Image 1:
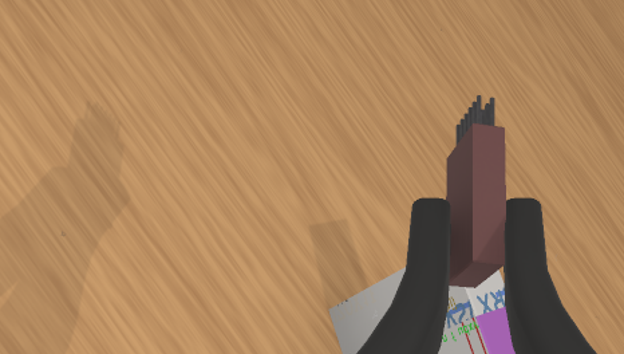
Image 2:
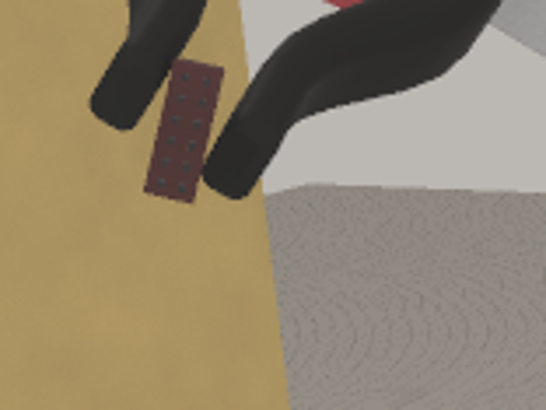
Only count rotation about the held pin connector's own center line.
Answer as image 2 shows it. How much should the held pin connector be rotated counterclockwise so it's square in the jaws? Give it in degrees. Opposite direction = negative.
-18
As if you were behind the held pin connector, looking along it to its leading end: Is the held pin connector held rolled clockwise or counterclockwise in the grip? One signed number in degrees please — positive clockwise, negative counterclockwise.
+18
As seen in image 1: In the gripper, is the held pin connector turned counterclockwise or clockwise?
Clockwise
